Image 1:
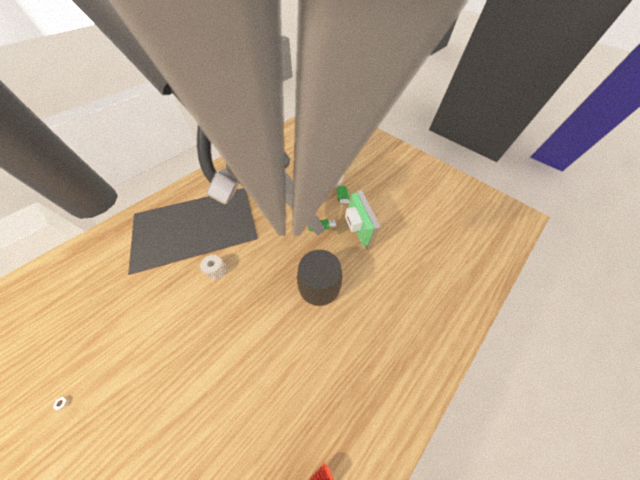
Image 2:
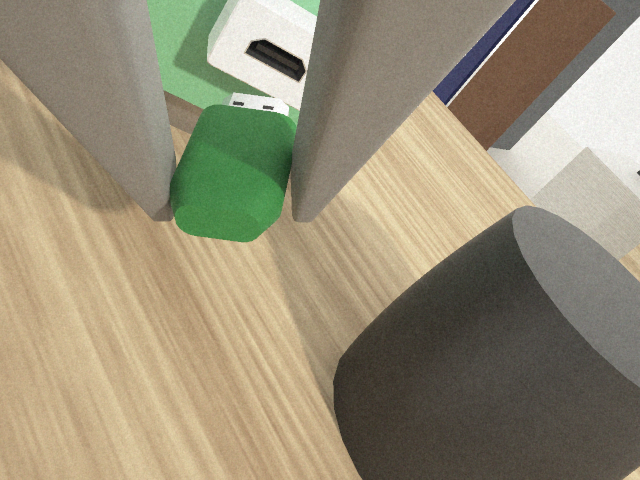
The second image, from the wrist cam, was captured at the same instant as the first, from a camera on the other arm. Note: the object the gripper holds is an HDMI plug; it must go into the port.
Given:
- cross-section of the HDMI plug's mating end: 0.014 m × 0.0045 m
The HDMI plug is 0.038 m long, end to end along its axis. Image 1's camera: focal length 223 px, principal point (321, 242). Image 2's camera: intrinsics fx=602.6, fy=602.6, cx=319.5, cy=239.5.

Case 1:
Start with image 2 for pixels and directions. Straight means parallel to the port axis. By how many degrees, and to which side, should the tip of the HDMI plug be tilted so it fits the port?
12° to the left
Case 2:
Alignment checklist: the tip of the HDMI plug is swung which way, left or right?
right
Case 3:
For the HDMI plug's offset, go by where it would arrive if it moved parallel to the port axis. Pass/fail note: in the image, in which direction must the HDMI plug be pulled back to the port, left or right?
Right
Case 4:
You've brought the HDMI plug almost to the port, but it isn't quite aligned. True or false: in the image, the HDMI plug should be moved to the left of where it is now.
False
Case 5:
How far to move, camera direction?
1.1 mm toward the camera.
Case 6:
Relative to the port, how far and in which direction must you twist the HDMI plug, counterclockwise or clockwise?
Twist it 28° clockwise.
